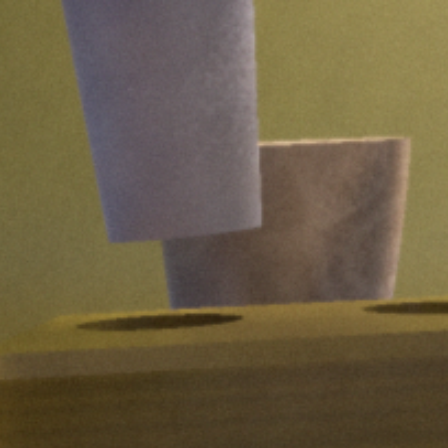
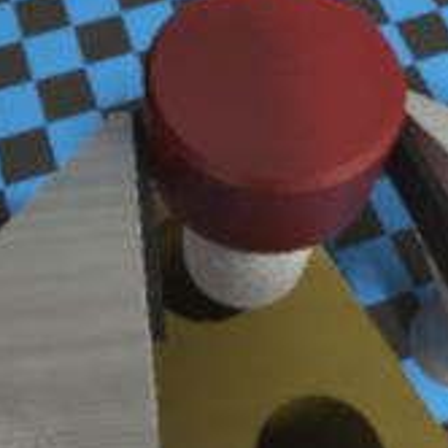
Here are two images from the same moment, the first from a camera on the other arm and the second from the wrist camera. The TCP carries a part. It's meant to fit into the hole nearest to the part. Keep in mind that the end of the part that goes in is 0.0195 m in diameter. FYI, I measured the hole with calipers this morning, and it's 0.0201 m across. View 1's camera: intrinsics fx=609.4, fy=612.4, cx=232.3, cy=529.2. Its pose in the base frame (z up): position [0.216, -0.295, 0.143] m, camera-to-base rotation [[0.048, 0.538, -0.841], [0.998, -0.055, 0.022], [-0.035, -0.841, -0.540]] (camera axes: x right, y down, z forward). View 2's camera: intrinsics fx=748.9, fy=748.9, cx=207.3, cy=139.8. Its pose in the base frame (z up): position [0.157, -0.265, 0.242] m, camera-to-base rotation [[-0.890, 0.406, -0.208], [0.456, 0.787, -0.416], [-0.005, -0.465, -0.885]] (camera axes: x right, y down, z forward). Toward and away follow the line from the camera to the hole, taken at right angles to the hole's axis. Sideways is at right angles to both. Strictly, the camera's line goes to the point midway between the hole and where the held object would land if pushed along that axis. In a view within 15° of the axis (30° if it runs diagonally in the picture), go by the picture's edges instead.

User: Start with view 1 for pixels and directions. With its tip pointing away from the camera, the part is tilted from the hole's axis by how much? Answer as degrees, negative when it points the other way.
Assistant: 5
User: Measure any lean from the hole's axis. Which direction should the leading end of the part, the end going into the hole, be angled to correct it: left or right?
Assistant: left
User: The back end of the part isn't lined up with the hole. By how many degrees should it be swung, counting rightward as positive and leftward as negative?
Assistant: +3°
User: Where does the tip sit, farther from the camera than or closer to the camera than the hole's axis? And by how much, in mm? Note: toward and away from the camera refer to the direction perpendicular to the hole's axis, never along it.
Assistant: farther, 3.5 mm
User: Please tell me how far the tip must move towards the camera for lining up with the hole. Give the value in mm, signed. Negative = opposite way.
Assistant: 3.5
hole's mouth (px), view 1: [160, 321]
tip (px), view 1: [185, 232]
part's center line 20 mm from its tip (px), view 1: [160, 19]
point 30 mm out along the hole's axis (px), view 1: [133, 7]
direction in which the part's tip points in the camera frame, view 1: [0.09, 0.87, 0.48]
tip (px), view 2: [244, 249]
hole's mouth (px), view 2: [204, 262]
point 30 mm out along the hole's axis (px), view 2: [234, 173]
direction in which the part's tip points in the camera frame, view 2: [-0.03, 0.53, 0.85]
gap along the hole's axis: 9.6 mm
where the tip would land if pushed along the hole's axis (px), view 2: [234, 273]
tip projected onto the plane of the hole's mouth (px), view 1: [190, 317]
